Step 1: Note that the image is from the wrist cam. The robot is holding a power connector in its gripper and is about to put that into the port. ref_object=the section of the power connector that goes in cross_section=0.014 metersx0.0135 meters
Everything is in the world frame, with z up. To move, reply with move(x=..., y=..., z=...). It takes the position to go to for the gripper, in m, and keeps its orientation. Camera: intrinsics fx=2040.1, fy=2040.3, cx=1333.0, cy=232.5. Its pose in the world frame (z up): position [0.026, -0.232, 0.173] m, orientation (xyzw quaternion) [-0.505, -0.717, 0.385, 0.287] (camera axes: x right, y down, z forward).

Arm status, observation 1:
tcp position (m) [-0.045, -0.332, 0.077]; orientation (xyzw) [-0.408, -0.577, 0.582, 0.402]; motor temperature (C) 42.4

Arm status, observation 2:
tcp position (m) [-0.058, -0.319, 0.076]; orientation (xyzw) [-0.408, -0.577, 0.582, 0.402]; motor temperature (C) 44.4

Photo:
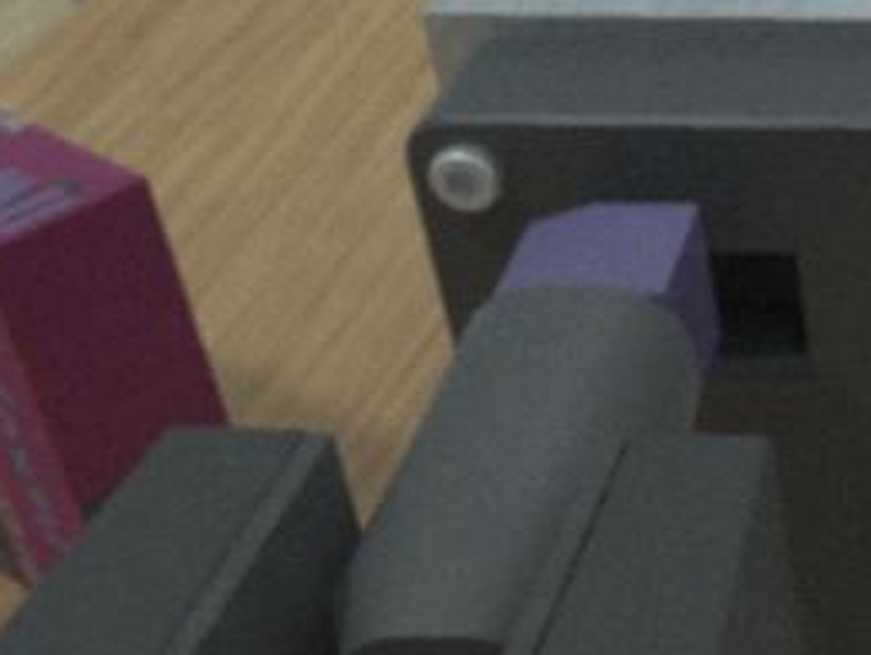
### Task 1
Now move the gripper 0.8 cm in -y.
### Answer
move(x=-0.058, y=-0.327, z=0.076)
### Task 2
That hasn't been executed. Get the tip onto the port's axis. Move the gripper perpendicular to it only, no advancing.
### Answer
move(x=-0.060, y=-0.314, z=0.067)
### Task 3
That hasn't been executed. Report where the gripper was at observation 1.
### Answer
[-0.045, -0.332, 0.077]
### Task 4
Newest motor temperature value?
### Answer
44.4 C
